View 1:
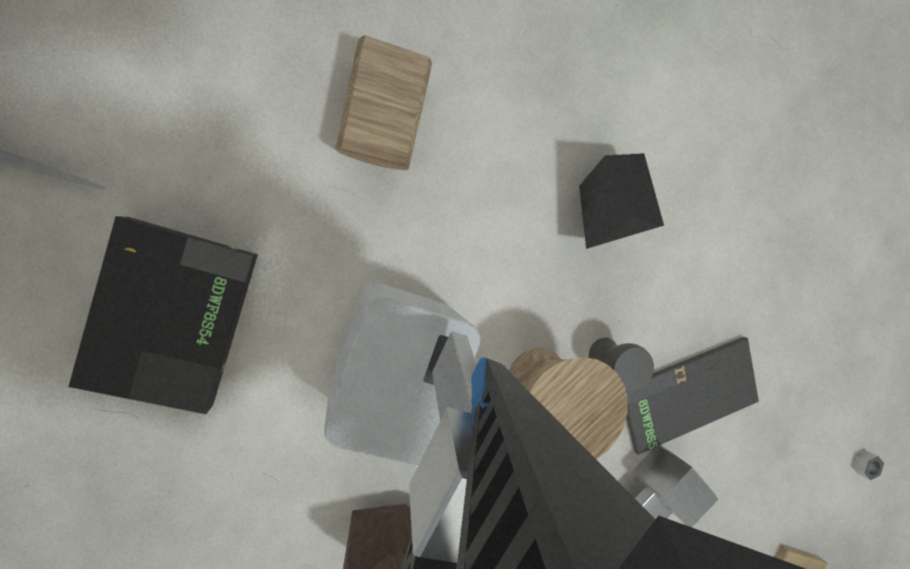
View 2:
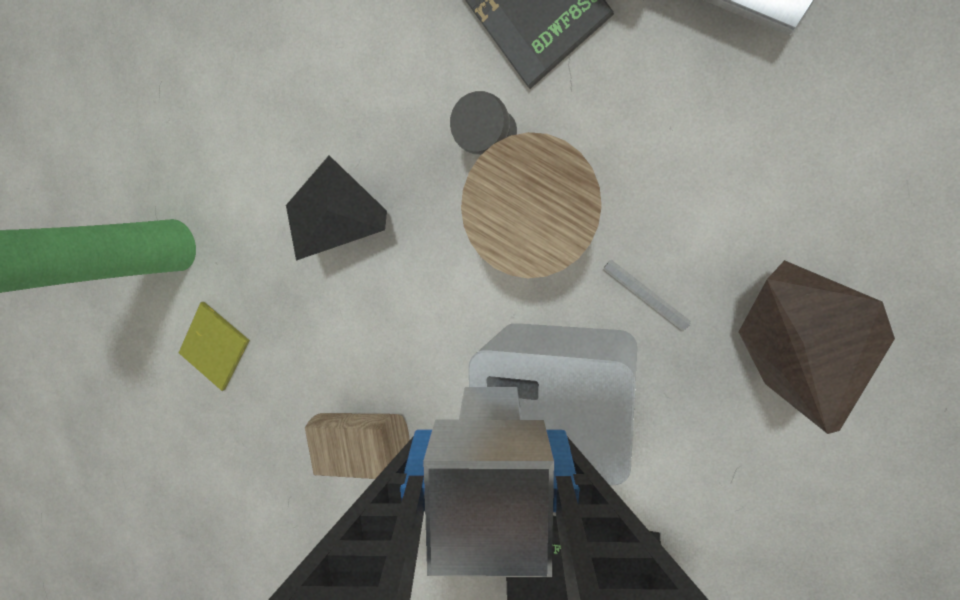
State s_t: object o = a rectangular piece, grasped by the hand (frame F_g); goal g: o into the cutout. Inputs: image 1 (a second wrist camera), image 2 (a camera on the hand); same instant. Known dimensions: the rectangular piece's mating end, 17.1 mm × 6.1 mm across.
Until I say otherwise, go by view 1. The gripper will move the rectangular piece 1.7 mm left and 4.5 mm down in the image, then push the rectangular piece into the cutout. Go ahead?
No. Swing the rectangular piece's rear end 5 degrees right and 16 degrees up in the image, pivoting on its leading end. Then make that move, and slide it straight in.
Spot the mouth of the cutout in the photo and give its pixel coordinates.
(439, 360)
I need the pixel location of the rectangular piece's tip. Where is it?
(449, 354)
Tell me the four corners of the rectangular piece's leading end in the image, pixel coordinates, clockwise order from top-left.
(452, 332), (465, 336), (447, 375), (433, 371)
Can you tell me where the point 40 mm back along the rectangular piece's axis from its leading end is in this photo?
(469, 439)
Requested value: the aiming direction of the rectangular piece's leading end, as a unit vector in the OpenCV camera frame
[-0.14, -0.40, 0.90]
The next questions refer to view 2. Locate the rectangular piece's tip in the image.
(490, 395)
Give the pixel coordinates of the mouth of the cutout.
(512, 388)
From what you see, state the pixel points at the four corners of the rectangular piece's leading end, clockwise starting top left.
(465, 388), (515, 388), (515, 402), (466, 402)
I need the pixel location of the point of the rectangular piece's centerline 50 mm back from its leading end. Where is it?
(489, 479)
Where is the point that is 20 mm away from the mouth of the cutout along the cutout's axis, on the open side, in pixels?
(494, 412)
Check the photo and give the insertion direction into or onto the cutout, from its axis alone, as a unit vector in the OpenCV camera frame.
[0.31, -0.19, 0.93]
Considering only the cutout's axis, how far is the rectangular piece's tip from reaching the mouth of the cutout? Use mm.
8.2 mm
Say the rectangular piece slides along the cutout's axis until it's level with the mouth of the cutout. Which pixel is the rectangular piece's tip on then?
(498, 386)
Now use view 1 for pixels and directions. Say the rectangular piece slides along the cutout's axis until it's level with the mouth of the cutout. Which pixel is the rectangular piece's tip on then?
(444, 347)
